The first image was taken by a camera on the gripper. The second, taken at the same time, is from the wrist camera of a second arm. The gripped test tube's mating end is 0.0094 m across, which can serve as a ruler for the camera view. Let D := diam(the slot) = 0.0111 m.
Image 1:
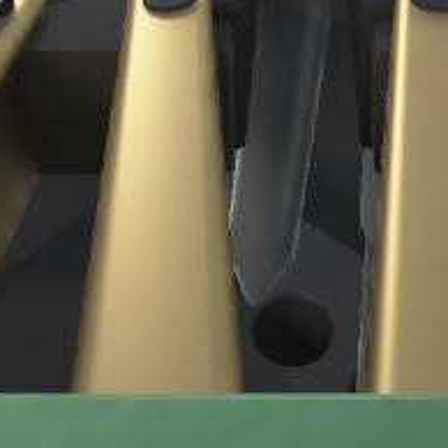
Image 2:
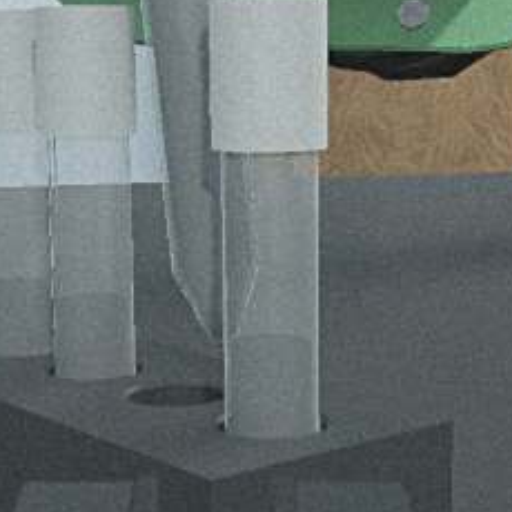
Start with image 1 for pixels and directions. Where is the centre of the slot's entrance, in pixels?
(293, 327)
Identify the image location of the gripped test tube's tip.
(254, 298)
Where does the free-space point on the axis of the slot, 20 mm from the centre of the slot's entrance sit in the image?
(297, 208)
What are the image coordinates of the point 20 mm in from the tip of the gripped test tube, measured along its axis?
(271, 174)
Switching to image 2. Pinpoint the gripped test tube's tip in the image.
(224, 345)
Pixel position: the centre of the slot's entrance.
(176, 392)
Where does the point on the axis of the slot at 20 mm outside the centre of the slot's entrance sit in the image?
(172, 211)
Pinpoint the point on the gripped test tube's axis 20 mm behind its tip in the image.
(204, 161)
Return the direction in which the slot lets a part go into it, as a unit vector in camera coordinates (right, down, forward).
[0.02, 0.99, 0.17]
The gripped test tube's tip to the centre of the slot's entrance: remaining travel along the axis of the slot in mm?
5.4 mm
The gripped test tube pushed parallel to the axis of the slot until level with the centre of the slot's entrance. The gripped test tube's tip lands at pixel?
(225, 393)
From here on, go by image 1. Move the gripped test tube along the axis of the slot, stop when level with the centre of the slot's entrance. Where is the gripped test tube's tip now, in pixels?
(253, 329)
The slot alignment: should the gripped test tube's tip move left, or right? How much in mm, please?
5.4 mm right
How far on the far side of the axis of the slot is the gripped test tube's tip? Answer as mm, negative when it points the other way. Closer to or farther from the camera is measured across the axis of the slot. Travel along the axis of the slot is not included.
-0.5
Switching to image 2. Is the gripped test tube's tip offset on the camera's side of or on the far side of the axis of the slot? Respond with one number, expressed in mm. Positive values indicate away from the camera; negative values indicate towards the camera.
-0.9
